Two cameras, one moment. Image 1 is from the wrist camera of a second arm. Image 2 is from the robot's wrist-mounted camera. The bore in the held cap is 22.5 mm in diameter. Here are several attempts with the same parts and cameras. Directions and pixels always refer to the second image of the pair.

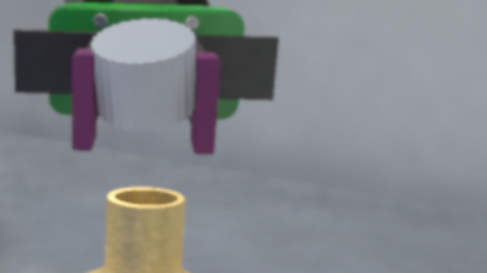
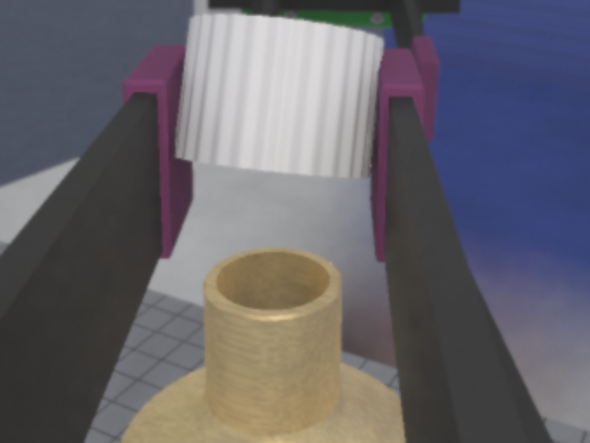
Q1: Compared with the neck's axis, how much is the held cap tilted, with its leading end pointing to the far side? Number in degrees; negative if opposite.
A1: -20
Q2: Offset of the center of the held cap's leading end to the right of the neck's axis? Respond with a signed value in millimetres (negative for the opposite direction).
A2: 0
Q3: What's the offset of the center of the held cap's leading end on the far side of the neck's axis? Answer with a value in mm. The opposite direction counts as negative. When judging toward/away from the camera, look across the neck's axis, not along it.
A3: -10
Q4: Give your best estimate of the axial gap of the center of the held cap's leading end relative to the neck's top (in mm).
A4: 23 mm

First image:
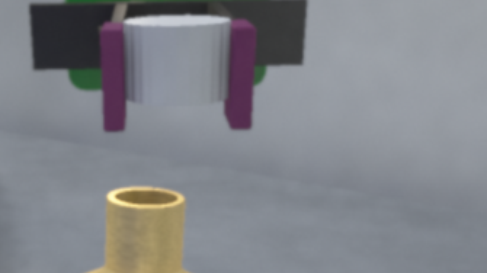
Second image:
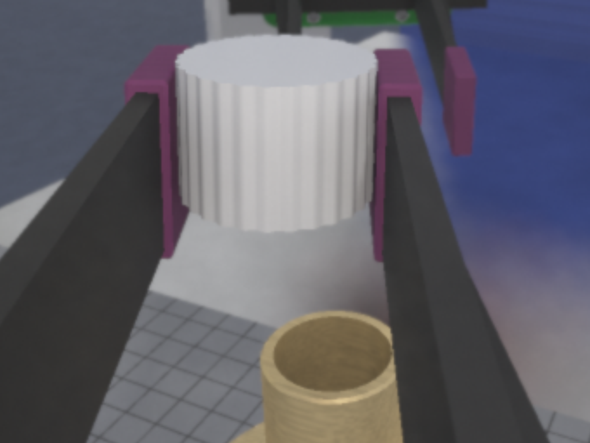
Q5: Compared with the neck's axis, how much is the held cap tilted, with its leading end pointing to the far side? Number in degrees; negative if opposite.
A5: -2
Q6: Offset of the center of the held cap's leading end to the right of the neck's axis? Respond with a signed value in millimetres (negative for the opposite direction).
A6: -7
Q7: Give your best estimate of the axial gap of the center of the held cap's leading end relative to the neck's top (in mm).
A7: 27 mm

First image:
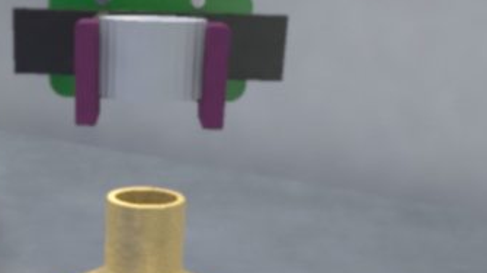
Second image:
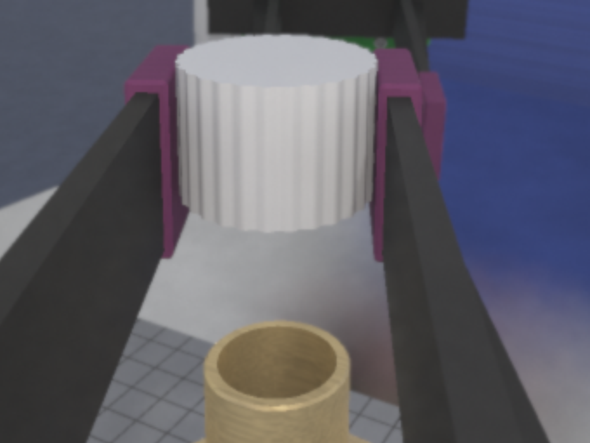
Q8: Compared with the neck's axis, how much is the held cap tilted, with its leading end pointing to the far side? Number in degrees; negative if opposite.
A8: 0
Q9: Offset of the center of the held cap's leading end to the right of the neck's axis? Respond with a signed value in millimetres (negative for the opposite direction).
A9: 0
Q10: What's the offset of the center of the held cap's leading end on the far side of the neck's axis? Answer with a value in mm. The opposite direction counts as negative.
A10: 0
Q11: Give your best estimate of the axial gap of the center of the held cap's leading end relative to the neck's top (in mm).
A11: 27 mm

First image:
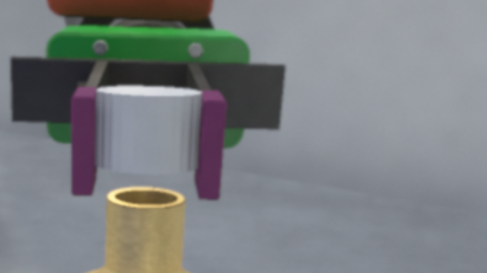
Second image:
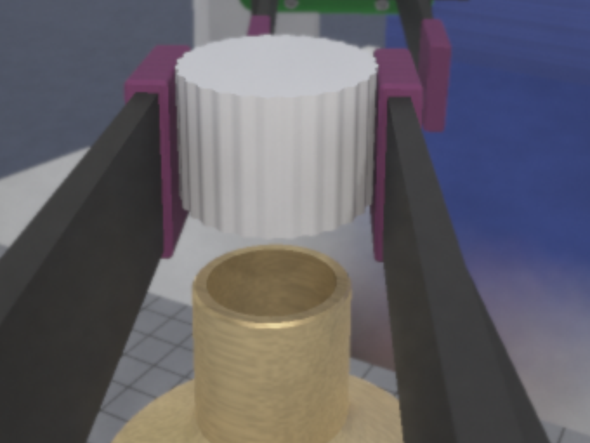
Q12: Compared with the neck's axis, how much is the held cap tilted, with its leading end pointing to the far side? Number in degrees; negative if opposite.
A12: 3
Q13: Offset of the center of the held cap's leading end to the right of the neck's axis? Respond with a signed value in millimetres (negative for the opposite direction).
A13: 1
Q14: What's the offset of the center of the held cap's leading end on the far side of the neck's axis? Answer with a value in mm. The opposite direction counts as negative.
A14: 6
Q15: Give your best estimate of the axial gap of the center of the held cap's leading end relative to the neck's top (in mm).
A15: 10 mm
